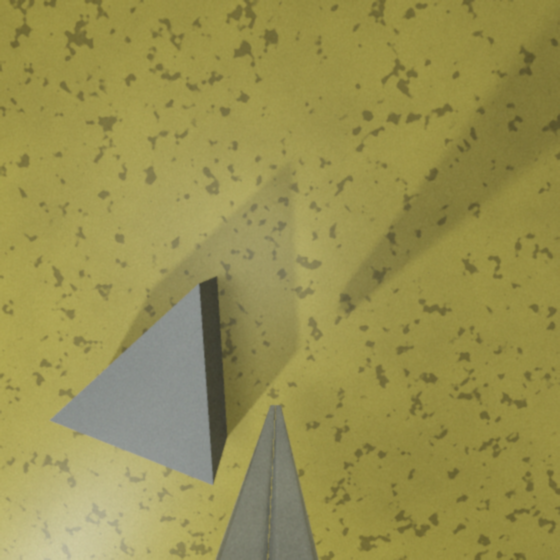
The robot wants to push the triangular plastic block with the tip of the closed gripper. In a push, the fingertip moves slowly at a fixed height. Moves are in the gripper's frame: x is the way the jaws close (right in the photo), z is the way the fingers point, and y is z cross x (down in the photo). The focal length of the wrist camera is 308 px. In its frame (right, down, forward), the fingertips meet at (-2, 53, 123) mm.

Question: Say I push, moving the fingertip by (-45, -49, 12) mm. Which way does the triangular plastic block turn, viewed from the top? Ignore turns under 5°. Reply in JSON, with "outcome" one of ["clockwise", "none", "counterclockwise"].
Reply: {"outcome": "counterclockwise"}

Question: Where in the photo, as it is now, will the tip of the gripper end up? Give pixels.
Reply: (163, 281)
